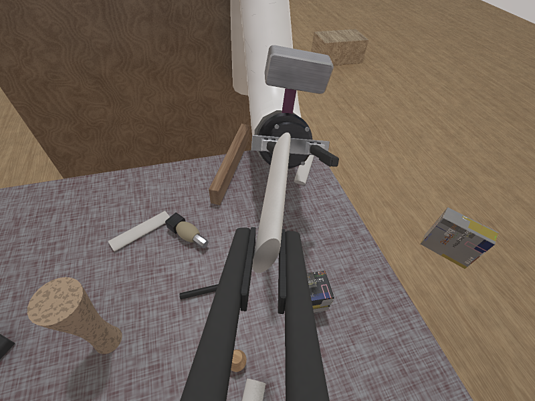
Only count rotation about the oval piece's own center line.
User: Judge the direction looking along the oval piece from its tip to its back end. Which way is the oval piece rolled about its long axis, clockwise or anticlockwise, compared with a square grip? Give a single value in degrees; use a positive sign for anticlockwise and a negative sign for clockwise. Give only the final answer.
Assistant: 18
